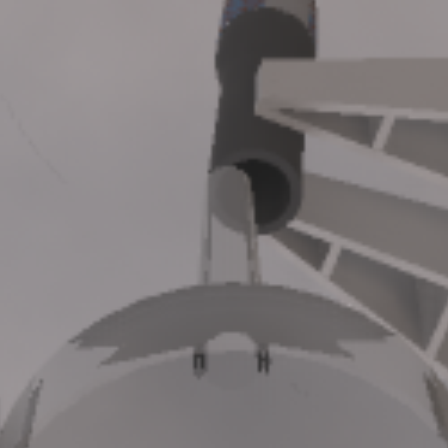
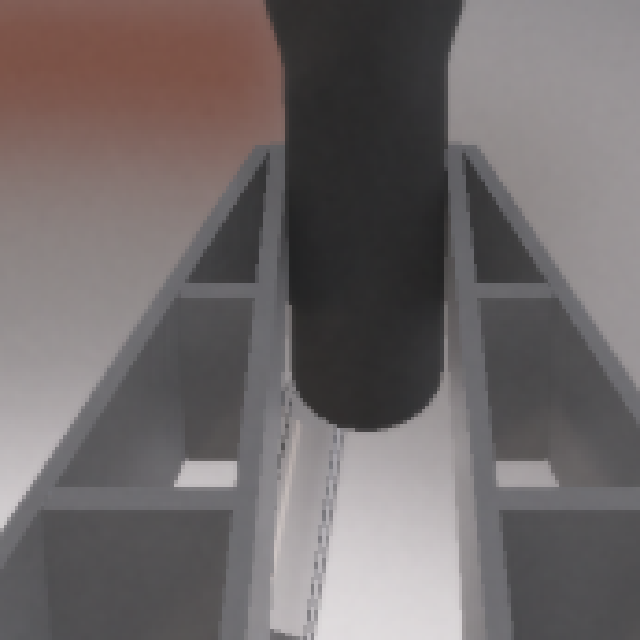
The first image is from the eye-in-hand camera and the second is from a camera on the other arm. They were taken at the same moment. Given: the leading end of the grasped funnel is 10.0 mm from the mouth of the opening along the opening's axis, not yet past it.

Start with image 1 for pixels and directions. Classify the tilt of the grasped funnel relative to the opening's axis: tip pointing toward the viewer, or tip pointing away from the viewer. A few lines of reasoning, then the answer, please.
If it were straight, the grasped funnel would be seen about 31° from end-on
It's seen about 23° from end-on
Its back end leans 31 - 23 = 8° toward the viewer, so its tip points away from the viewer
Answer: Away
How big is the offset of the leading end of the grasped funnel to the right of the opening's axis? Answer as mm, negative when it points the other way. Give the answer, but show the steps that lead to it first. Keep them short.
Tip at (227, 189), opening at (254, 192)
Gap along the axis ≈ 10.0 mm
Pushed straight in, it lands at (231, 152)
Its miss has a component of 26.4 px to the left
Scale that way ≈ 6.92 px/mm
Offset = 26.4 / 6.92 = 3.8 mm
Answer: -3.8
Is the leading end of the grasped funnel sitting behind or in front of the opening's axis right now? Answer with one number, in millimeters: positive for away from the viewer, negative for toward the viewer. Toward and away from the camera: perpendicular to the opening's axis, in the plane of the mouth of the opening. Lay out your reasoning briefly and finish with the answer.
Image 1: tip at (227, 189), opening at (254, 192)
Image 2: tip at (316, 398), opening at (367, 363)
Let g be the gap along the axis, d the offset away from image 1's camera, and s the offset to the right in image 1
s ≈ -3.8 mm
In image 1 it looks -0.2 mm out along the axis: 0.51 g + 0.86 d + 0.01 s = -0.2
In image 2 it looks -5.0 mm across the axis (right is positive): 0.97 d - 0.24 s = -5.0
Solving: g = 10.0 mm, d = -6.1 mm
Answer: -6.1
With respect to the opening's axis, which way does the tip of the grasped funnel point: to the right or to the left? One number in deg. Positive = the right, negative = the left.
-3
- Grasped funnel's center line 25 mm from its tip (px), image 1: (229, 273)
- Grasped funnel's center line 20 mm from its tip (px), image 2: (291, 553)
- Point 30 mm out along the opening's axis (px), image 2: (368, 599)
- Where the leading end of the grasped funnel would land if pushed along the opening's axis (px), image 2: (314, 318)
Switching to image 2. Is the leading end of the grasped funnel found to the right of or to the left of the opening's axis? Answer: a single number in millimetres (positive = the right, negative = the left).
-4.9
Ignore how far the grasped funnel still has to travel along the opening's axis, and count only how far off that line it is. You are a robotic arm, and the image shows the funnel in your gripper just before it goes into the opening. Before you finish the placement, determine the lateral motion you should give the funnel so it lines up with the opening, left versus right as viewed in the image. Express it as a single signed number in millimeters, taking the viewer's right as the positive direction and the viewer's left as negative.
+4.9 mm
